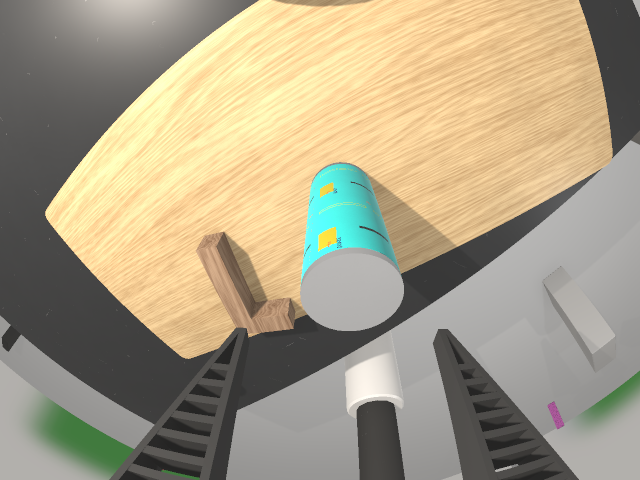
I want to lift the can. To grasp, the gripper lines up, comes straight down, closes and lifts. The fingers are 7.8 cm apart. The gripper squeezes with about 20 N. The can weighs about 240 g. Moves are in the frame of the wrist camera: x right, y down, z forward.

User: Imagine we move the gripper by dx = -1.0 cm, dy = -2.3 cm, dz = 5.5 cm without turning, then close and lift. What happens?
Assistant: A finger hits the can on the way in.
